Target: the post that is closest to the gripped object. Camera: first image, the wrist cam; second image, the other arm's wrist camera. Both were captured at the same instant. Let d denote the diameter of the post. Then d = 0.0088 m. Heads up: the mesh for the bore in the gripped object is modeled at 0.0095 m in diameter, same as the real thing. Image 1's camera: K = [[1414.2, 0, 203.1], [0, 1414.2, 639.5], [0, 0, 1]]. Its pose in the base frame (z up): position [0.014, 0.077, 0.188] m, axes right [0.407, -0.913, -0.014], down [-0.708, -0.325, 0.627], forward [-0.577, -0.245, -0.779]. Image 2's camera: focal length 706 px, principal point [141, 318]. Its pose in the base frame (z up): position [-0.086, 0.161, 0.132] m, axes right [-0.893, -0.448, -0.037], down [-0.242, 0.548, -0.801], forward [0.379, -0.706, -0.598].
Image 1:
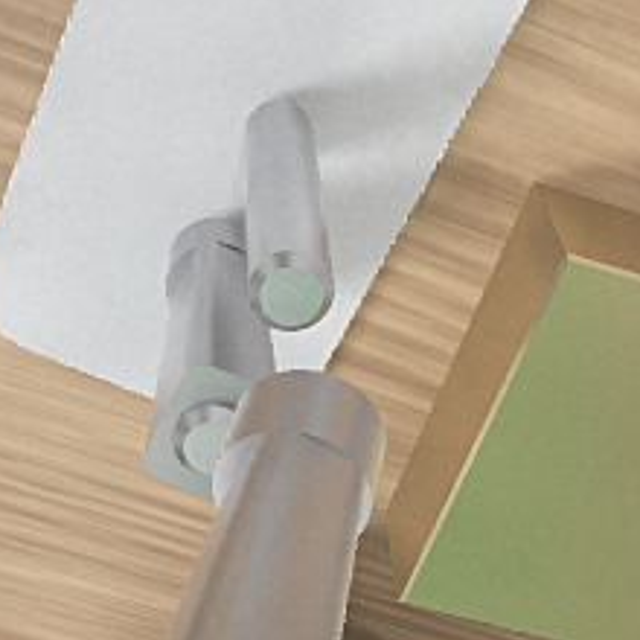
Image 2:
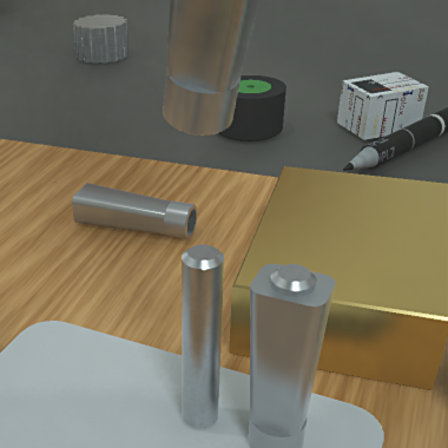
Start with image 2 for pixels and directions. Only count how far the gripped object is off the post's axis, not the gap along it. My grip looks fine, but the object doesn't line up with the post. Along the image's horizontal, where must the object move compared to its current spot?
To the right of it.
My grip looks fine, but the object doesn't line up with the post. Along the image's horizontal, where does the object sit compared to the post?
To the left of it.
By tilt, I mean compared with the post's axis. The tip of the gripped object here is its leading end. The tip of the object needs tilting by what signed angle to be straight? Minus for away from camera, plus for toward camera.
+12.1°
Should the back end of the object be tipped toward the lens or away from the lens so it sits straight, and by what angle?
Away from the lens, 12.1°
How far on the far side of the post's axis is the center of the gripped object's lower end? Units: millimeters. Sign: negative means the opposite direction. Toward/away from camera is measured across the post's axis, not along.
+0.4
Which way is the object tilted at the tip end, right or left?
Left
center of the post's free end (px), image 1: [291, 296]
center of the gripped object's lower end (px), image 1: [309, 432]
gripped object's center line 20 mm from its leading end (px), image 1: [262, 595]
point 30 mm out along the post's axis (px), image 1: [304, 454]
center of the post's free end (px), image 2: [203, 252]
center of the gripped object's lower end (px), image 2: [197, 115]
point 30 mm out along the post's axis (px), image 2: [205, 109]
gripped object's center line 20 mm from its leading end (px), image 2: [213, 7]
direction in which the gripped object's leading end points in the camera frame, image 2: [-0.07, 0.65, 0.76]
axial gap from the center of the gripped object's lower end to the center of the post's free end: 28.8 mm
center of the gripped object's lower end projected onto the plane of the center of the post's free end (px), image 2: [196, 251]
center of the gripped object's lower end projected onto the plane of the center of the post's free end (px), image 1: [296, 283]
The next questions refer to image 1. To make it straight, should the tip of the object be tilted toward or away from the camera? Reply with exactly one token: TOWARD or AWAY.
AWAY
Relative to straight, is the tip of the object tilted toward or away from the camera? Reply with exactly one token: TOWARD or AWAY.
TOWARD
